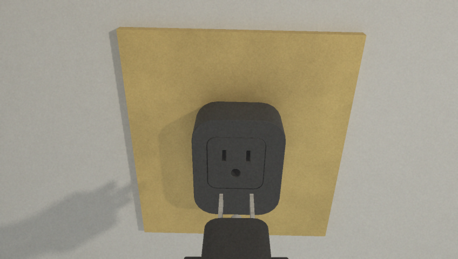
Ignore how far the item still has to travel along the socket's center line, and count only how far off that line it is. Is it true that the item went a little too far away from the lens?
No
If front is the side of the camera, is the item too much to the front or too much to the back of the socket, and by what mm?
Too much to the front, 4 mm.
